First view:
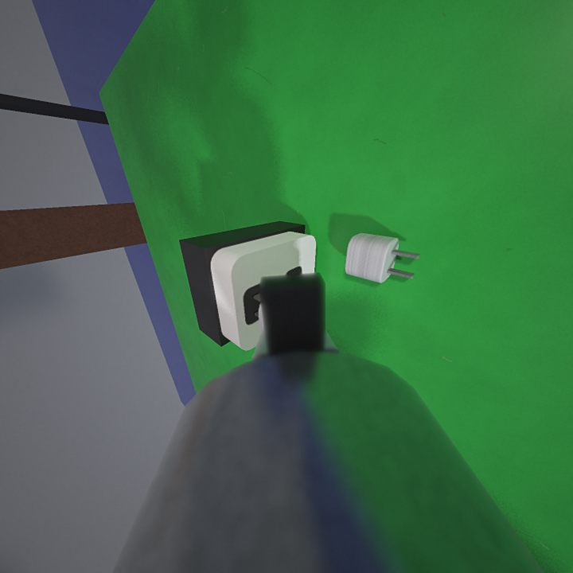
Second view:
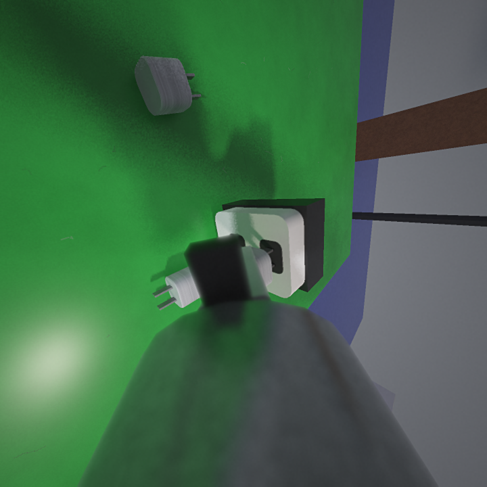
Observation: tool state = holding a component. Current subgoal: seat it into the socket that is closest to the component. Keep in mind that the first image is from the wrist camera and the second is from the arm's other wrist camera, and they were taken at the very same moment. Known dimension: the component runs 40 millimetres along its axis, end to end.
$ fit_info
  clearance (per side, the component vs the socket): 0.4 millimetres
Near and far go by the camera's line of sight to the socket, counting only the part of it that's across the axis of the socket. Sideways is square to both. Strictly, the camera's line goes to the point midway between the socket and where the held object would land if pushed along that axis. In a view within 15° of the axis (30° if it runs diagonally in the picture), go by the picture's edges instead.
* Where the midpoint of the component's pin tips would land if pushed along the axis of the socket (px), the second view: [270, 256]
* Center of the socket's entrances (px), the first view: [257, 303]
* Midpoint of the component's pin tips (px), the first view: [257, 303]
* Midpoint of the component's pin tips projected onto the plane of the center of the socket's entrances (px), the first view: [257, 303]
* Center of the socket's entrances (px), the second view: [270, 256]
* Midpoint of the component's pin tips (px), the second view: [270, 256]
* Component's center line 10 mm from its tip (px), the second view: [262, 261]
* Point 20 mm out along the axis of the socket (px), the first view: [280, 314]
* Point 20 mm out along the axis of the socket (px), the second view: [253, 267]
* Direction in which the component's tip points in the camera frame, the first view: [-0.76, -0.29, 0.58]
